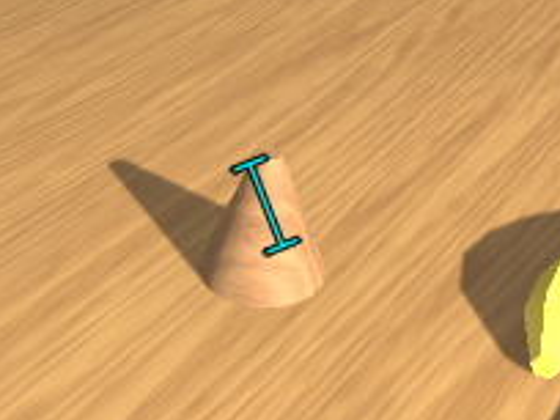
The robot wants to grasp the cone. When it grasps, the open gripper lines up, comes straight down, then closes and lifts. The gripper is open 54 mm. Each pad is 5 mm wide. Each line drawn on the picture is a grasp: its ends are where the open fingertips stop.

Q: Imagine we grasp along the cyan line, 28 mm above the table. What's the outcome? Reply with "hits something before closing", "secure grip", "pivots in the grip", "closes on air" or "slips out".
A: secure grip
